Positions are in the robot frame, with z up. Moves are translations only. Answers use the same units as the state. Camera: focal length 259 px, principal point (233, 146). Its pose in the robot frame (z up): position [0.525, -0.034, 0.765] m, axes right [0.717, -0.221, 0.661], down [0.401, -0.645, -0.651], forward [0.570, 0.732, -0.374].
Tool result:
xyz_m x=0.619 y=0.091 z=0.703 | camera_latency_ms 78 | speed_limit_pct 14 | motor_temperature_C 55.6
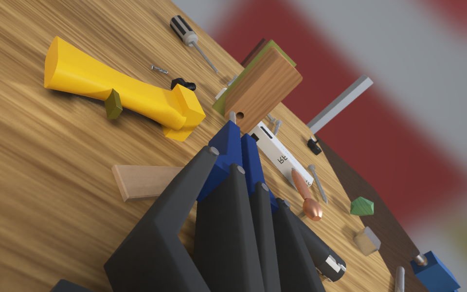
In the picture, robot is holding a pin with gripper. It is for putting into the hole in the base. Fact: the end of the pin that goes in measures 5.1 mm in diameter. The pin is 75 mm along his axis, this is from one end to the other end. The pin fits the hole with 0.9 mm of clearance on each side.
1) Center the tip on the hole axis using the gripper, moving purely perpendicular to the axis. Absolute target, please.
x=0.628 y=0.088 z=0.702

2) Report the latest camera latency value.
78 ms
